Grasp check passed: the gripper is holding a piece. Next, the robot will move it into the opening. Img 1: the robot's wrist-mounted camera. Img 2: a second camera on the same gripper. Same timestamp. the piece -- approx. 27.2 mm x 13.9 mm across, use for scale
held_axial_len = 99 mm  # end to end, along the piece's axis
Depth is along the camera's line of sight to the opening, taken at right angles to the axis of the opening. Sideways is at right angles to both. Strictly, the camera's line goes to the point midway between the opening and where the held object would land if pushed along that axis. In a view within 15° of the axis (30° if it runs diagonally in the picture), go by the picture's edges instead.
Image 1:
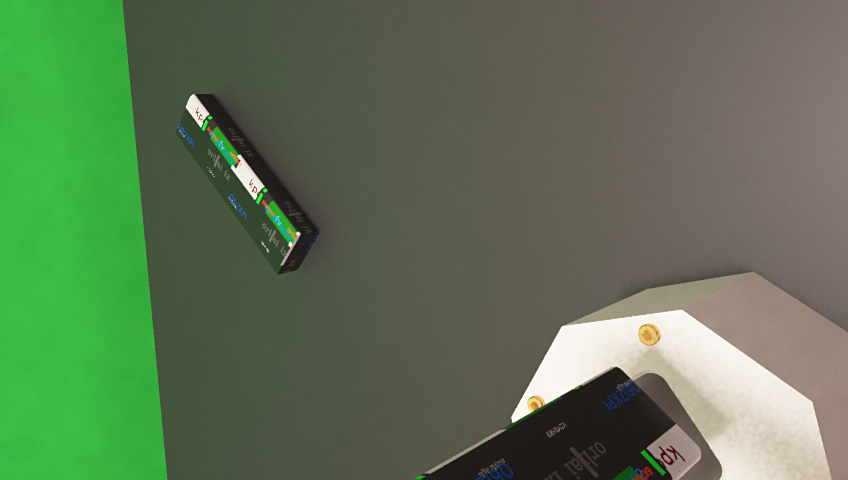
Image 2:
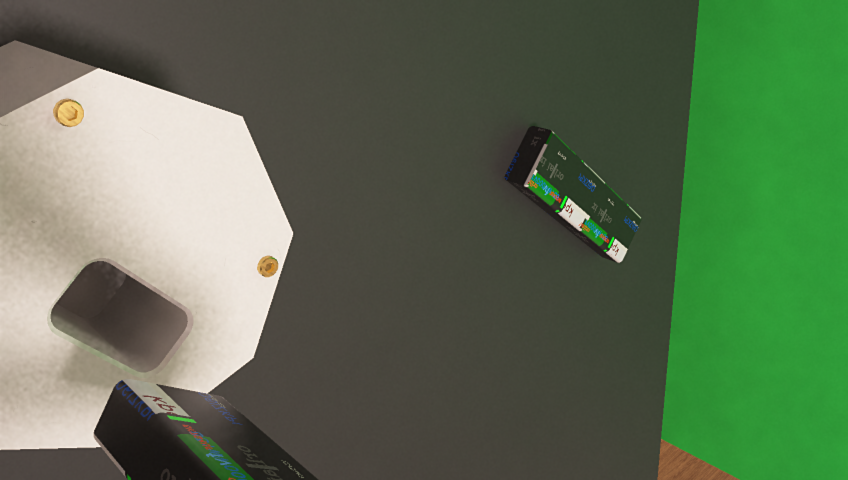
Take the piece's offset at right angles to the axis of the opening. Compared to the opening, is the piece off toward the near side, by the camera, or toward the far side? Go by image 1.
Toward the near side, 12 mm.

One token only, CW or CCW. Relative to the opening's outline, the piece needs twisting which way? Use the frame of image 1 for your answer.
CW

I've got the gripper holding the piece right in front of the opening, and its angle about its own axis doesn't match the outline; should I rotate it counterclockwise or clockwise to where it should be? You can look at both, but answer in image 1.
Rotate it 14° clockwise.

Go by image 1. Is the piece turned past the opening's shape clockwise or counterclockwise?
counterclockwise

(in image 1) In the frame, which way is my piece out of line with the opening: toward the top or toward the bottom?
top

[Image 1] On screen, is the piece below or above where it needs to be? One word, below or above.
above
